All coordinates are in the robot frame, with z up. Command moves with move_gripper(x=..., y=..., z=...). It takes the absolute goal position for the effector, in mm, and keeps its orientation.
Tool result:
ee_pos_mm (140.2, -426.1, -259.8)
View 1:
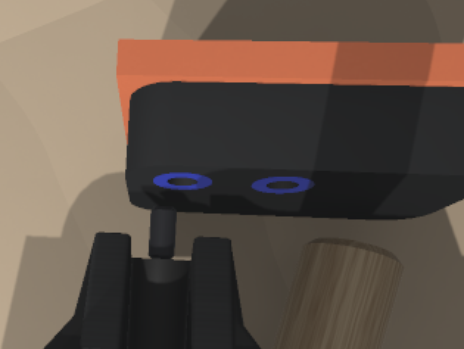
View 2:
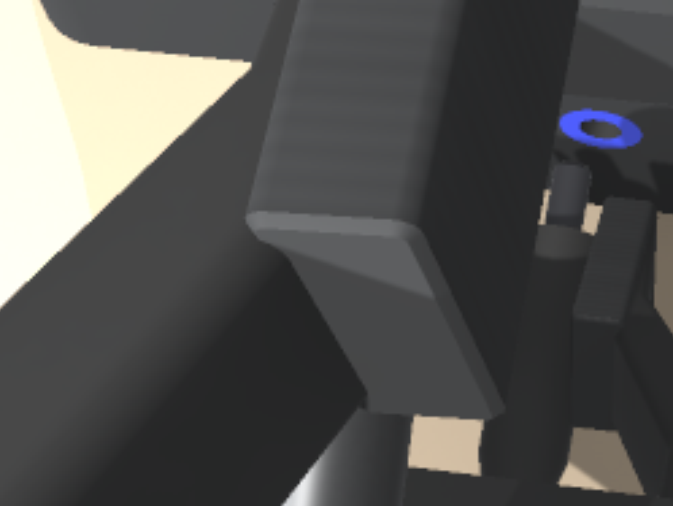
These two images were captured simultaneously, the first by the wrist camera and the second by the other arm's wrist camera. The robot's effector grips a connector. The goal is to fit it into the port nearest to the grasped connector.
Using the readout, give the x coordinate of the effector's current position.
140.2 mm
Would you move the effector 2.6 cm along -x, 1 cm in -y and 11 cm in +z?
move_gripper(x=114.2, y=-436.1, z=-149.8)
